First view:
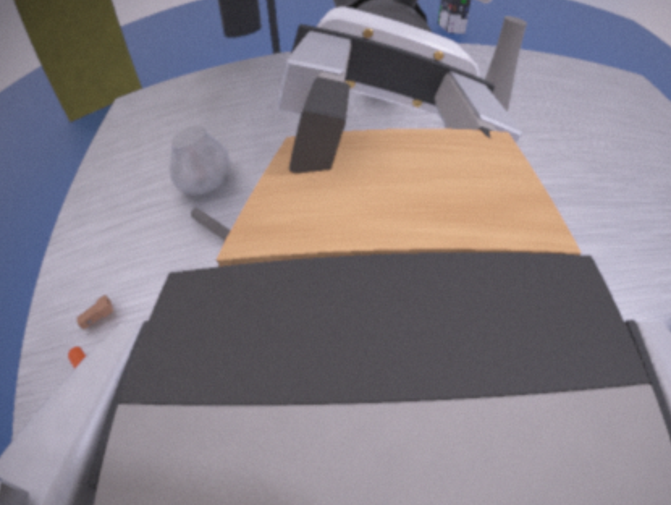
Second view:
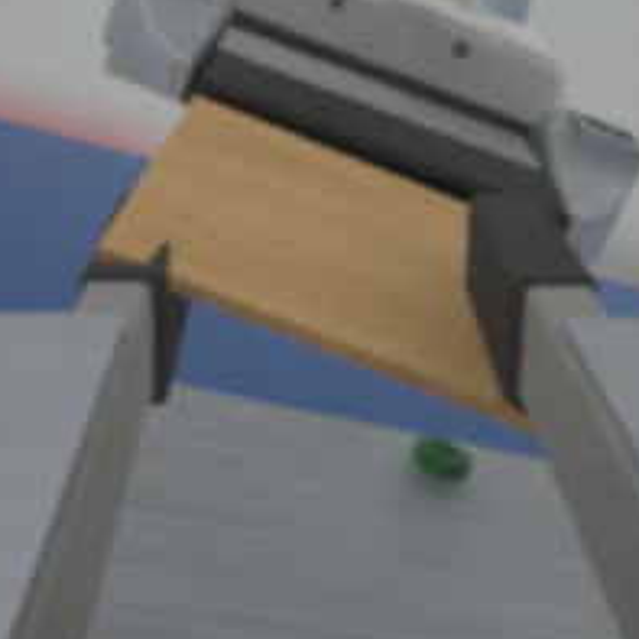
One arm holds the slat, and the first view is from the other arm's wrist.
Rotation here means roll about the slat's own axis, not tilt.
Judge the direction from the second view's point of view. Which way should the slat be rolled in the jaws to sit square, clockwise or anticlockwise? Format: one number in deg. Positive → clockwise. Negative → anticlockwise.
-21
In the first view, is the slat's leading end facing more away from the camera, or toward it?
Toward
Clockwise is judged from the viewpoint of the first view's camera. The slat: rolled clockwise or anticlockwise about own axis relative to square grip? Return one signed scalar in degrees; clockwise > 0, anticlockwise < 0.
-21
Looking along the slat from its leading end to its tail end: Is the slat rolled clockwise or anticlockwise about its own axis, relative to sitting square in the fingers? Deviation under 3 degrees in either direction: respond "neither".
Anticlockwise
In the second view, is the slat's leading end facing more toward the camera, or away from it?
Away
